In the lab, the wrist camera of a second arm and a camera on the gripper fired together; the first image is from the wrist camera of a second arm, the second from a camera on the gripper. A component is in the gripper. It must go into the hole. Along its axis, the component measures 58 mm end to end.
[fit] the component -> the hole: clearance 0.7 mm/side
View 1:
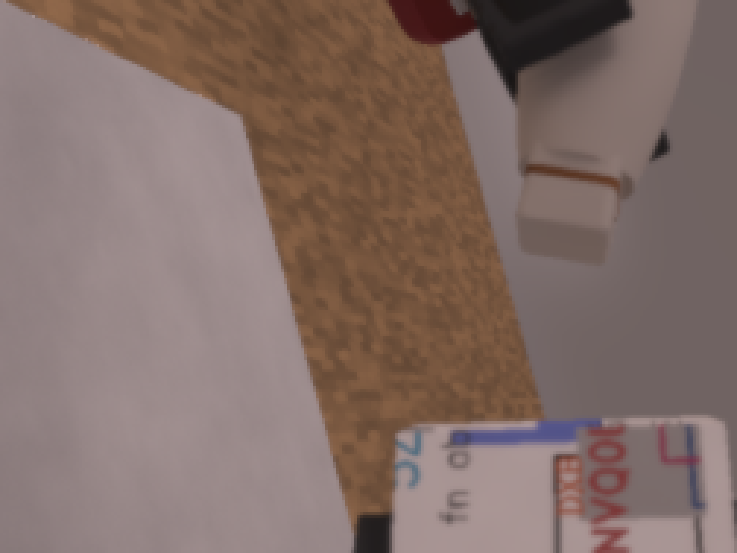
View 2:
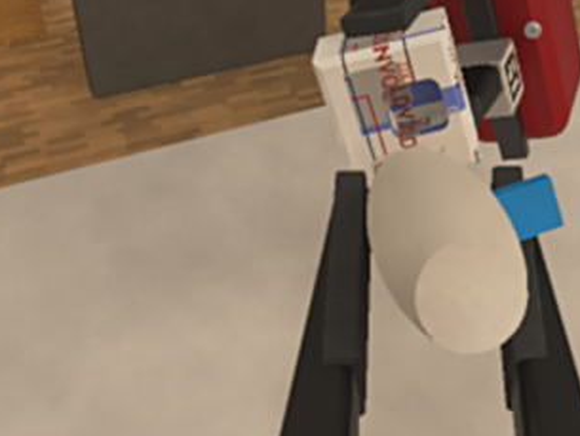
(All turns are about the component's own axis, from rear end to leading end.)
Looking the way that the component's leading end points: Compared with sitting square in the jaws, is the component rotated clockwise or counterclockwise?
counterclockwise

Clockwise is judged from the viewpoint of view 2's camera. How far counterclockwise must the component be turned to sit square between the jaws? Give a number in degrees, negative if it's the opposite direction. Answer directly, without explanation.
-15.2

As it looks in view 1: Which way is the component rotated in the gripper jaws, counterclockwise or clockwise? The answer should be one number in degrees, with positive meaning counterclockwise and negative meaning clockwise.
-15.2
